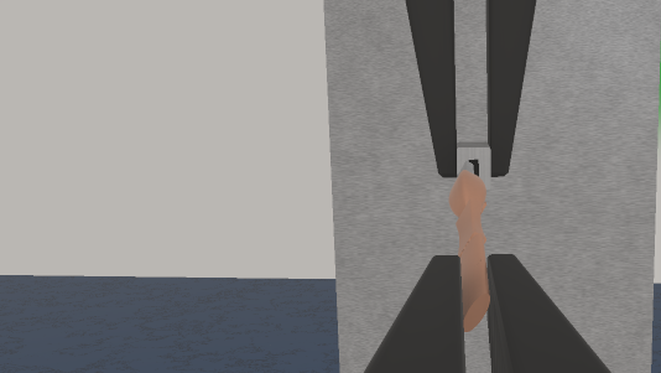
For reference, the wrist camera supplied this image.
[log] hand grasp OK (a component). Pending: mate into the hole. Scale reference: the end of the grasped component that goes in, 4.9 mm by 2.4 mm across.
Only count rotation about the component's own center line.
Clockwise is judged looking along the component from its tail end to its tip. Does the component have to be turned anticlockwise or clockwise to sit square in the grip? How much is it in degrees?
anticlockwise, 29°

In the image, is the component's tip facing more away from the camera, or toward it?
away

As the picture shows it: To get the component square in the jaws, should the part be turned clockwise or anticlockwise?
anticlockwise

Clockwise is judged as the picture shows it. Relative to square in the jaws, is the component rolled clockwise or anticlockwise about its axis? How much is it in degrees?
clockwise, 29°
